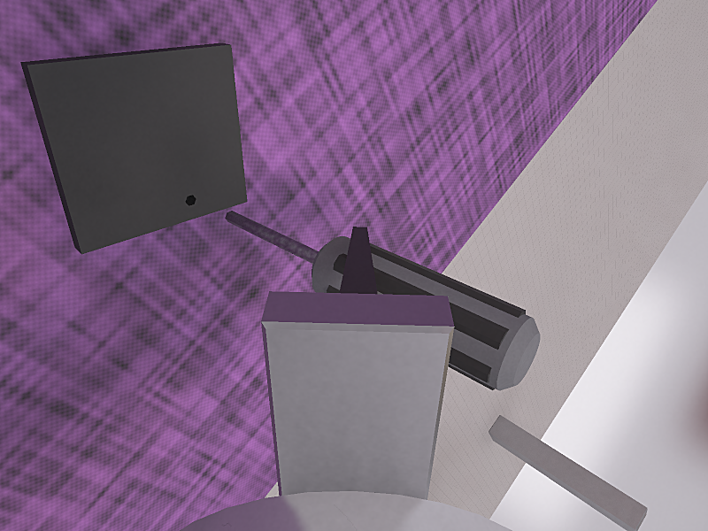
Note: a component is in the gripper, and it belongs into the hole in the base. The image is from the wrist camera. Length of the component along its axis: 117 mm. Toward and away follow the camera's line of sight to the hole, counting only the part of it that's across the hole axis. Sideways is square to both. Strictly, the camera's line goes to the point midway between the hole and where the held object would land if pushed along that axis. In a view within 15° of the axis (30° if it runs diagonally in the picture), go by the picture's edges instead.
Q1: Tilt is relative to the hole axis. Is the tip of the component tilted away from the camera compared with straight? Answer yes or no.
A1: no

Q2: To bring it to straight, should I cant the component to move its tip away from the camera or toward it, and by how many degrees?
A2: Tip away from the camera, 7°

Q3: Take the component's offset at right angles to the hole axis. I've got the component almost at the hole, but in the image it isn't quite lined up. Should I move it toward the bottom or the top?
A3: bottom
